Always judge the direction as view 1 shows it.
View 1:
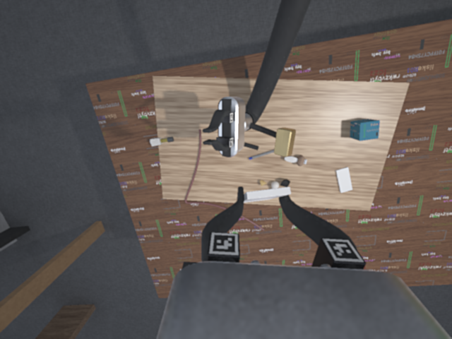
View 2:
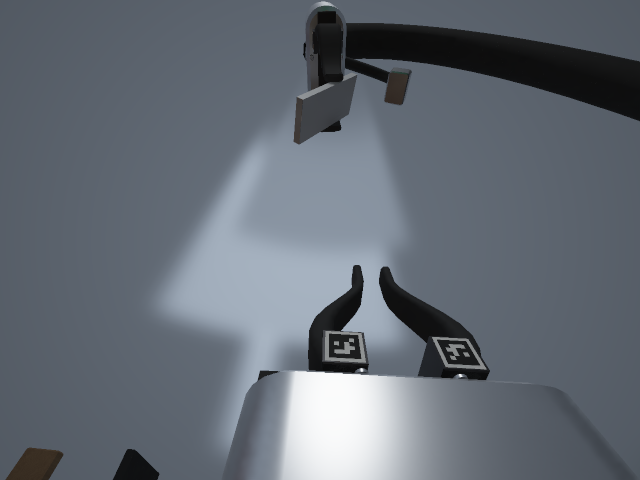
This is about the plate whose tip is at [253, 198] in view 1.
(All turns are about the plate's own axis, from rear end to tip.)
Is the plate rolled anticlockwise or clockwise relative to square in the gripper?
anticlockwise
